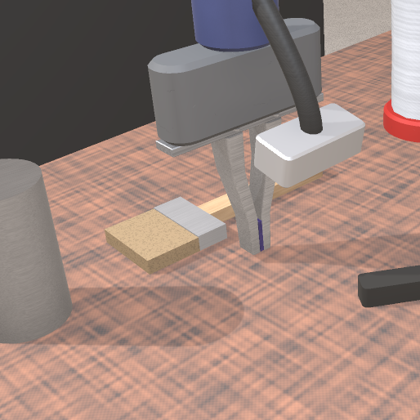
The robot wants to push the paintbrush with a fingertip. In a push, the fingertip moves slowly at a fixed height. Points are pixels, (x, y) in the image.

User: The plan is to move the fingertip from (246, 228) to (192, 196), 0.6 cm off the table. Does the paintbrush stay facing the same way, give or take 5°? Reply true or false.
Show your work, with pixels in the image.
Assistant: In the image, it goes mostly left.
The center of mass is at (203, 216).
The push's line passes above the center of mass.
Pushing left, above the center of mass, turns it counterclockwise.
Answer: false
